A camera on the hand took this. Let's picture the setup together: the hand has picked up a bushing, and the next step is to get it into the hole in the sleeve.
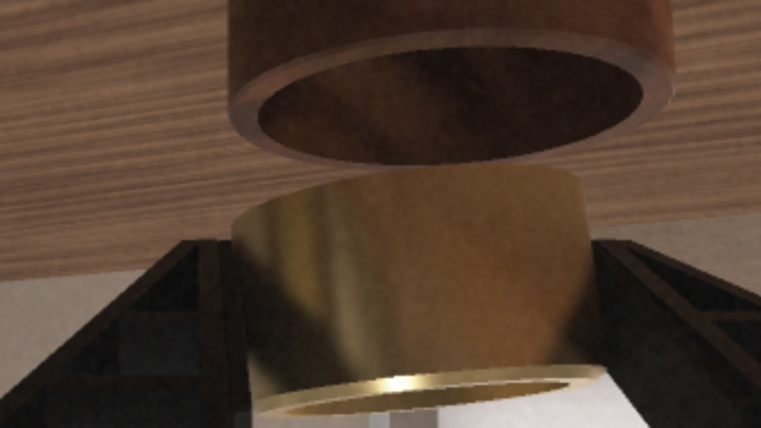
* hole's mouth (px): [444, 114]
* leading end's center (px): [402, 212]
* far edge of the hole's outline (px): [443, 164]
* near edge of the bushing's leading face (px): [398, 170]
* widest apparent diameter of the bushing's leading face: 352 px
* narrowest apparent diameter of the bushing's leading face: 75 px
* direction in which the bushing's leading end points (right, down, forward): [-0.09, -0.99, 0.15]
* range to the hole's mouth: 12.3 cm
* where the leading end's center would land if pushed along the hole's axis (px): [400, 125]
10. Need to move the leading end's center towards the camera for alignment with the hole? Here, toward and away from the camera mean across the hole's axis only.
yes
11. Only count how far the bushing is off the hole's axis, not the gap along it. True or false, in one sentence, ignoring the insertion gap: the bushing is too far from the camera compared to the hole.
True, it is too far from the camera.
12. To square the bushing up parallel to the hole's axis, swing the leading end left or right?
right
